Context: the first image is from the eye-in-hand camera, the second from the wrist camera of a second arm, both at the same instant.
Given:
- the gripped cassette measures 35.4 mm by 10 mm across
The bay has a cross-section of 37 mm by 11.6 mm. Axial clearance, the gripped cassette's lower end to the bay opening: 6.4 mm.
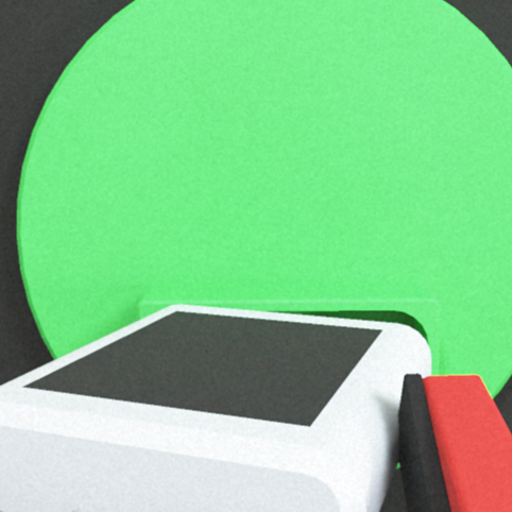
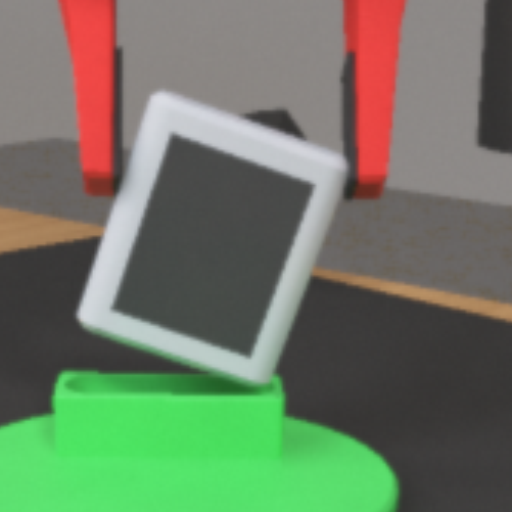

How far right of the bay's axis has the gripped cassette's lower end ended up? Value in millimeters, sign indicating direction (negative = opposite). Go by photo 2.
0
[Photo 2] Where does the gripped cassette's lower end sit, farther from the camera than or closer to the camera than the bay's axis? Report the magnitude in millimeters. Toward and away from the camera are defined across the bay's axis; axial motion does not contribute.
2 mm closer
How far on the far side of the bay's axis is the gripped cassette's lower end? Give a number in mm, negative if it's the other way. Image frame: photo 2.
-2
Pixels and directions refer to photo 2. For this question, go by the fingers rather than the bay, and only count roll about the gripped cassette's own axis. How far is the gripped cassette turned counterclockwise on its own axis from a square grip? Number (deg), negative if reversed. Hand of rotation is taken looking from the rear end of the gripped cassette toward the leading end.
-2
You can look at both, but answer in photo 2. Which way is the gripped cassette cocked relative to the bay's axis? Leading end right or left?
left
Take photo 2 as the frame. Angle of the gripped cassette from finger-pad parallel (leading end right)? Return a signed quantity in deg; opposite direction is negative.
-19
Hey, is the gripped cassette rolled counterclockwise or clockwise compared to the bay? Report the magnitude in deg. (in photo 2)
1 deg clockwise
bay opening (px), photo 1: (287, 353)
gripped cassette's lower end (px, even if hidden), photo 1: (286, 350)
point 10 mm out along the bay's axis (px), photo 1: (291, 376)
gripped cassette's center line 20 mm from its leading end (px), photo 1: (229, 400)
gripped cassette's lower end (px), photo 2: (172, 353)
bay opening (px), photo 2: (169, 385)
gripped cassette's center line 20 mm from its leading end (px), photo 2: (210, 247)
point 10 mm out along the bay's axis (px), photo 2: (170, 330)
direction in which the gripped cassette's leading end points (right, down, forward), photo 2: [-0.34, 0.89, 0.30]
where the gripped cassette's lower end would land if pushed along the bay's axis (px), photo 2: (172, 388)
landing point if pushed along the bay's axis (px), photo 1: (284, 337)
